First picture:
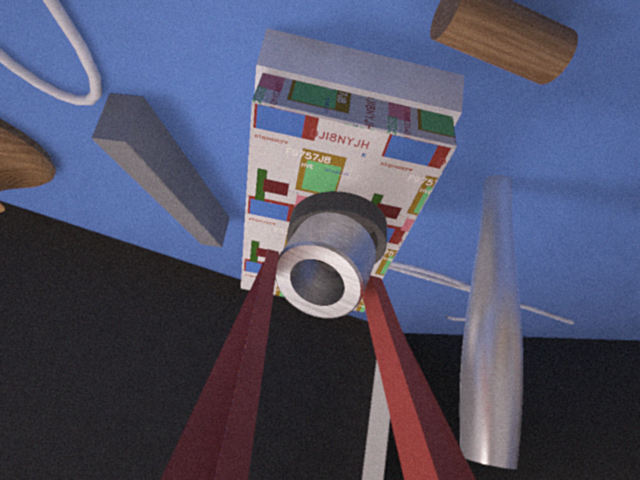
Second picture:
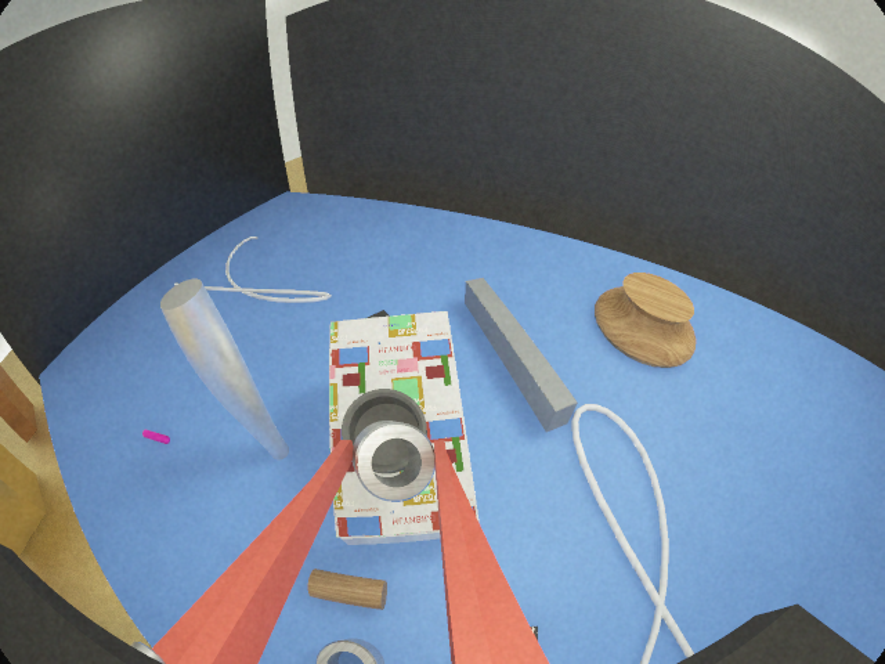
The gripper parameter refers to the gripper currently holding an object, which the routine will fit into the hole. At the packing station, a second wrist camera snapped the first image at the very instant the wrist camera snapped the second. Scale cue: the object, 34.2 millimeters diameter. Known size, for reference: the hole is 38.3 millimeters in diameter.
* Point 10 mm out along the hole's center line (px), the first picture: (334, 262)
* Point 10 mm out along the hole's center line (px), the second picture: (380, 425)
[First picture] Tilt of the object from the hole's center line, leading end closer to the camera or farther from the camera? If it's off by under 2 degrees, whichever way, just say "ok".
Farther
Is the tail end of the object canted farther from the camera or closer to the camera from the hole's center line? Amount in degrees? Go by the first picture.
18 degrees closer
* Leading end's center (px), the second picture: (387, 456)
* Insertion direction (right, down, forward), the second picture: [-0.04, 0.47, 0.88]
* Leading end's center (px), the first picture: (334, 250)
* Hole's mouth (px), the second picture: (383, 429)
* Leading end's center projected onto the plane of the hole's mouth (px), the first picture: (337, 220)
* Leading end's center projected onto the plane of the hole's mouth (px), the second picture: (391, 459)
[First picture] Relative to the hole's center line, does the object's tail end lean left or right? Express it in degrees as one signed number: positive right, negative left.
-12
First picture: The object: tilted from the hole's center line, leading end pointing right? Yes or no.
Yes
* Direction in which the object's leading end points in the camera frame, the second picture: [-0.32, 0.22, 0.92]
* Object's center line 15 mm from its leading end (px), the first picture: (323, 271)
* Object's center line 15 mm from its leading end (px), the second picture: (393, 460)
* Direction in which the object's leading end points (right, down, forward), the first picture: [0.31, -0.51, 0.80]
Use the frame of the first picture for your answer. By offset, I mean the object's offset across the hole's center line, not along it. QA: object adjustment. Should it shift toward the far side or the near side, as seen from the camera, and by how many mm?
Far side, 17.0 mm
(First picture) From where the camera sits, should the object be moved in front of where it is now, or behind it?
behind
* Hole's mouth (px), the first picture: (336, 244)
